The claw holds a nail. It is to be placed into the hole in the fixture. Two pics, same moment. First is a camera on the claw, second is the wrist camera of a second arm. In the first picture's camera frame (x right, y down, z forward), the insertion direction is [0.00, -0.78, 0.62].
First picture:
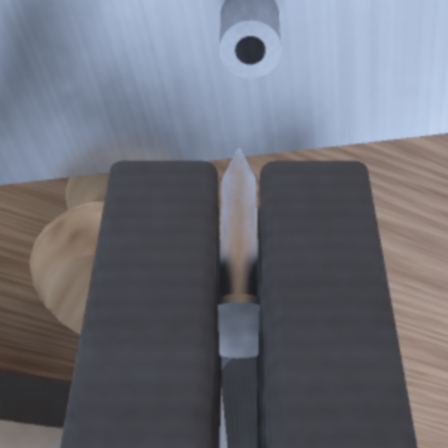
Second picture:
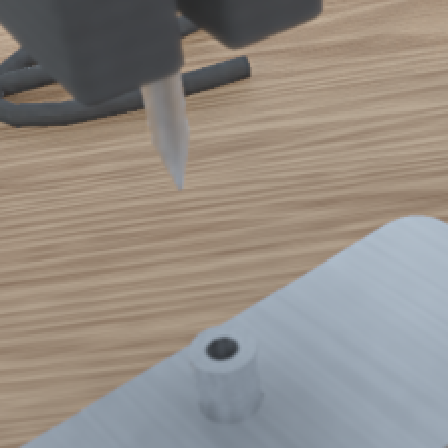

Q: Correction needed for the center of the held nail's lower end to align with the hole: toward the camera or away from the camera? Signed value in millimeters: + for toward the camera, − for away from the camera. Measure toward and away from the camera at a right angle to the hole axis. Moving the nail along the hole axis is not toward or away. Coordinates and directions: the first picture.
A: -0.7
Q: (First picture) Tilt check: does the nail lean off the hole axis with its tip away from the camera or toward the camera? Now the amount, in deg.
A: 0°
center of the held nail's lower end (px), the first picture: (238, 150)
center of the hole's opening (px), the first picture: (250, 50)
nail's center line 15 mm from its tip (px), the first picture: (238, 236)
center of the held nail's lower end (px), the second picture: (179, 188)
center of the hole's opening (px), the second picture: (222, 348)
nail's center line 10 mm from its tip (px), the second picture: (164, 100)
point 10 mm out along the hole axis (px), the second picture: (212, 287)
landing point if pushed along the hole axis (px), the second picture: (208, 350)
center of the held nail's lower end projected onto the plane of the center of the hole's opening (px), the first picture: (238, 46)
